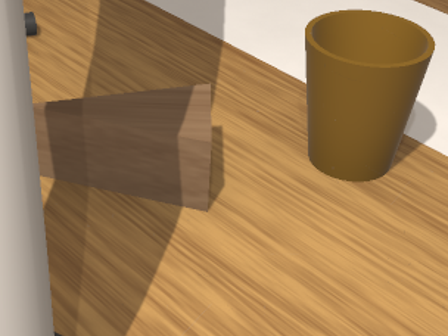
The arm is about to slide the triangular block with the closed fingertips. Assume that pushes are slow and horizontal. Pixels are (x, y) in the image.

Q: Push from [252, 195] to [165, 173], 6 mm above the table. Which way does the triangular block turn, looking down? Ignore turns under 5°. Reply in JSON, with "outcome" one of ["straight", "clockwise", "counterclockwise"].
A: {"outcome": "straight"}
